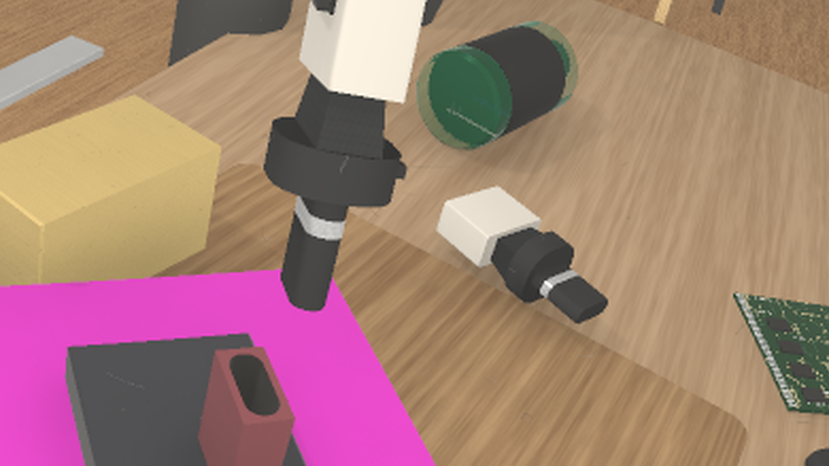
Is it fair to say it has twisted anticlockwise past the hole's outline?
No

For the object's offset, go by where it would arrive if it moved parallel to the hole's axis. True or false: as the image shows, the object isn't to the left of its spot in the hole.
True

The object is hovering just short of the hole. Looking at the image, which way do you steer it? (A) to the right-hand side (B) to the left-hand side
B

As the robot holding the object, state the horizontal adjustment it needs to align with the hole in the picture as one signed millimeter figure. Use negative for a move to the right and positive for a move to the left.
+5 mm

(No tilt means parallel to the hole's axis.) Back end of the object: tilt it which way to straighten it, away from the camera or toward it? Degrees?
Toward the camera, 16.5°

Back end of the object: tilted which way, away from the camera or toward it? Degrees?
Away from the camera, 16.5°

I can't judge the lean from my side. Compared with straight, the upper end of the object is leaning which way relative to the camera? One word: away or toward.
away
